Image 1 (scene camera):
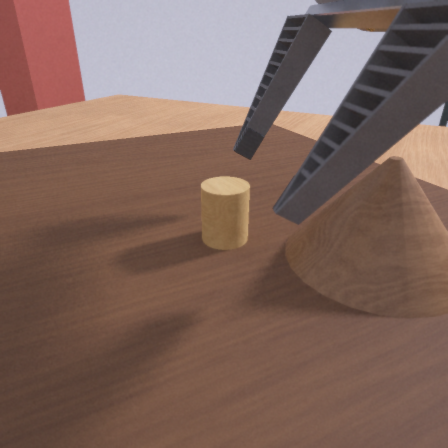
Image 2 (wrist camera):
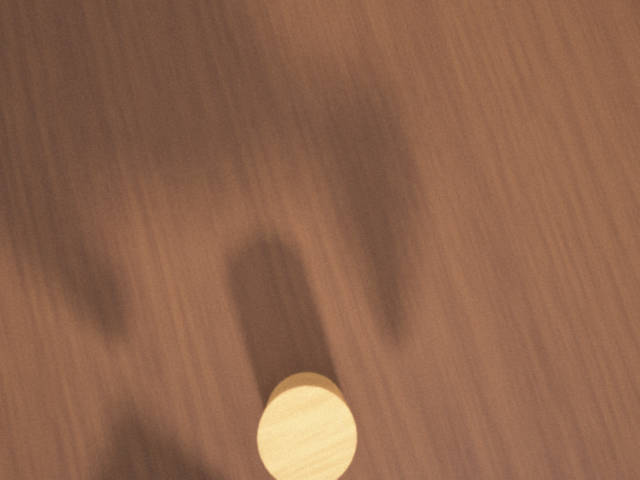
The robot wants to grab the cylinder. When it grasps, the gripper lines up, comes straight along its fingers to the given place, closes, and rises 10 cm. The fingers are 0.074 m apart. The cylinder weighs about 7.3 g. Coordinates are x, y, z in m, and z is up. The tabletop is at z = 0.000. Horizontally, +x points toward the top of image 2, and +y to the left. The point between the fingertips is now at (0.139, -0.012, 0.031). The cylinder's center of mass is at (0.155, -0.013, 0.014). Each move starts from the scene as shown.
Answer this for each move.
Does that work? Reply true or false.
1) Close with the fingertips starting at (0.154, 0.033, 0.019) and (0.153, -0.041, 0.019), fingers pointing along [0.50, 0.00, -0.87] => true
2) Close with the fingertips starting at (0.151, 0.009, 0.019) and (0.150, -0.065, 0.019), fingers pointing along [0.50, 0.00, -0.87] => true
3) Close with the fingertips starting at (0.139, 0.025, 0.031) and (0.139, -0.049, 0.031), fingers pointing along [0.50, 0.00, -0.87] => false
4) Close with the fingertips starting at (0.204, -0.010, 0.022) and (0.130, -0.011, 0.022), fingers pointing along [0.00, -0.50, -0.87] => true
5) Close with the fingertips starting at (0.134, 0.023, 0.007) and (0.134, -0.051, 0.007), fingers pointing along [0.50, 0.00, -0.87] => false
